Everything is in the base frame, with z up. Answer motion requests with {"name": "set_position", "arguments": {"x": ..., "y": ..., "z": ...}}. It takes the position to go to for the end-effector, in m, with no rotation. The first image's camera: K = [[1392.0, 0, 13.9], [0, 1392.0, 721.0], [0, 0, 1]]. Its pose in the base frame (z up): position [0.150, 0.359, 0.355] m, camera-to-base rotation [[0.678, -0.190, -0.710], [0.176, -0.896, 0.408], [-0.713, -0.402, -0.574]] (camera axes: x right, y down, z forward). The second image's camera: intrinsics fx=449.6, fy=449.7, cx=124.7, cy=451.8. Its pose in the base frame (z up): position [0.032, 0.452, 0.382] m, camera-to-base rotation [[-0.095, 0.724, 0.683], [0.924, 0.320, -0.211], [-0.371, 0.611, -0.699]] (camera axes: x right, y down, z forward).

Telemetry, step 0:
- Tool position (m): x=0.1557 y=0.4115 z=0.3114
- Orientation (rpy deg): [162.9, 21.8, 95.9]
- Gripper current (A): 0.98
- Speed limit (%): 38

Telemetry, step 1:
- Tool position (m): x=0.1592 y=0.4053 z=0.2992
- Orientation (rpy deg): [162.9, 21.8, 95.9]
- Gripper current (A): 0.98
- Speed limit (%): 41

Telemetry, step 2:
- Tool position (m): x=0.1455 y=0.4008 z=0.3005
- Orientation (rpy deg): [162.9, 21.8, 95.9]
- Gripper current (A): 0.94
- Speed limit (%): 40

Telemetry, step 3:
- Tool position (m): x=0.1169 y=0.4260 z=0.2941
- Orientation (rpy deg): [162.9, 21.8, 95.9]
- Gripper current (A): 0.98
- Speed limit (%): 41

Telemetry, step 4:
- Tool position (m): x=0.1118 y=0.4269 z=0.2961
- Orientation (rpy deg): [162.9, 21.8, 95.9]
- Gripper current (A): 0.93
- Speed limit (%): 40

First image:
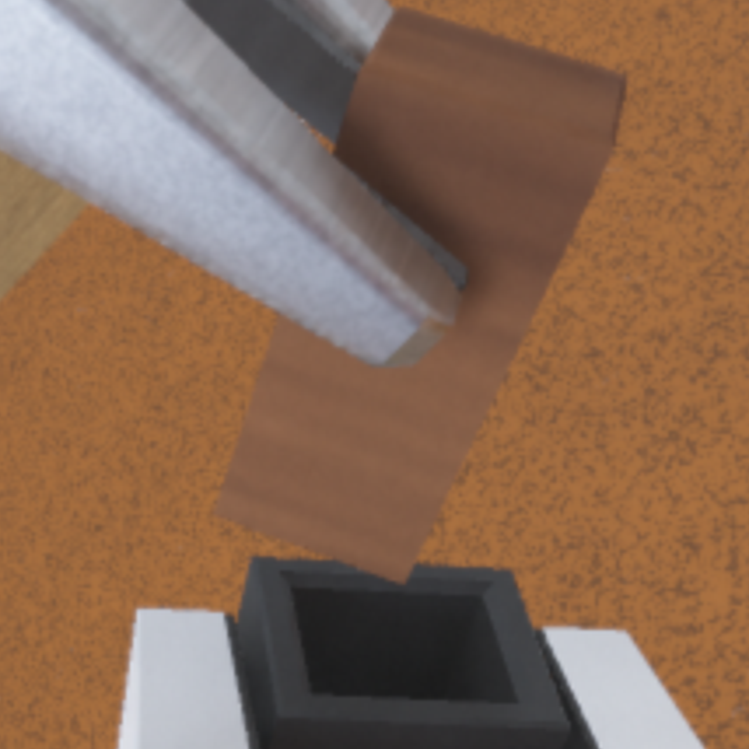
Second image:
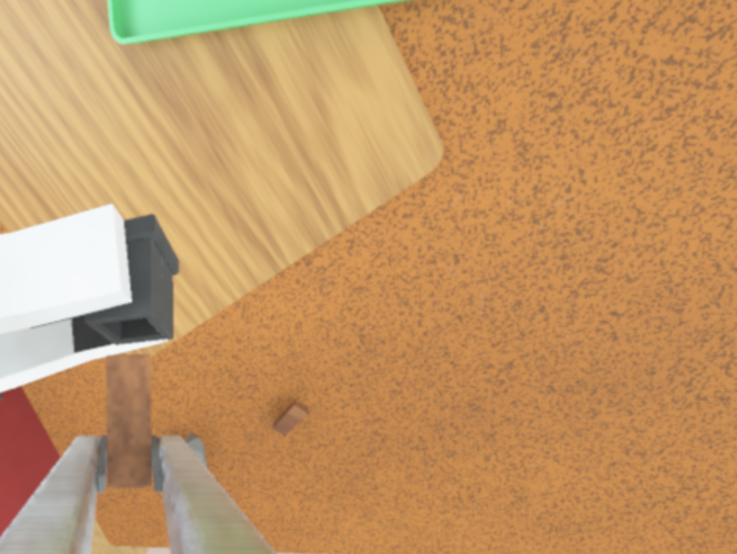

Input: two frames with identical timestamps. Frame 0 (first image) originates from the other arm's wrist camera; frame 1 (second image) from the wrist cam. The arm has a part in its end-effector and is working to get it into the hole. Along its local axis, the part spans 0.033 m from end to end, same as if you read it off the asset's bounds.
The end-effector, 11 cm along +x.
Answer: {"name": "set_position", "arguments": {"x": 0.2218, "y": 0.4269, "z": 0.2961}}

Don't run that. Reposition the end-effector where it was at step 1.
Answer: {"name": "set_position", "arguments": {"x": 0.1592, "y": 0.4053, "z": 0.2992}}
